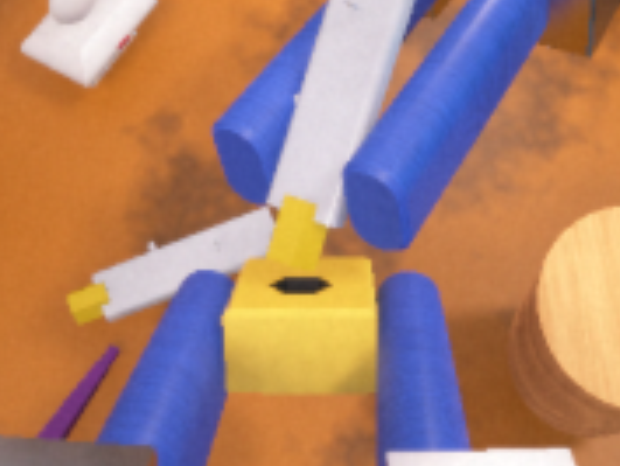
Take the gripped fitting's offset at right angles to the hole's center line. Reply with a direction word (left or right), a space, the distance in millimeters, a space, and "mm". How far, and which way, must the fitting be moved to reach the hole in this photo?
right 2 mm
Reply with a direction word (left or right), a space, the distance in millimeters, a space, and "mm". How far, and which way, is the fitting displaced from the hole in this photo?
left 2 mm
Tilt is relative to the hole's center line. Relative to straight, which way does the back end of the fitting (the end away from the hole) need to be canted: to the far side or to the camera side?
Camera side
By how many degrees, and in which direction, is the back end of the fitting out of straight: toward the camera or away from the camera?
7°, away from the camera
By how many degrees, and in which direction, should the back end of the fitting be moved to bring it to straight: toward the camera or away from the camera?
7°, toward the camera
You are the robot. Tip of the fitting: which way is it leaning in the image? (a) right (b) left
b
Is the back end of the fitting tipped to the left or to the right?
right
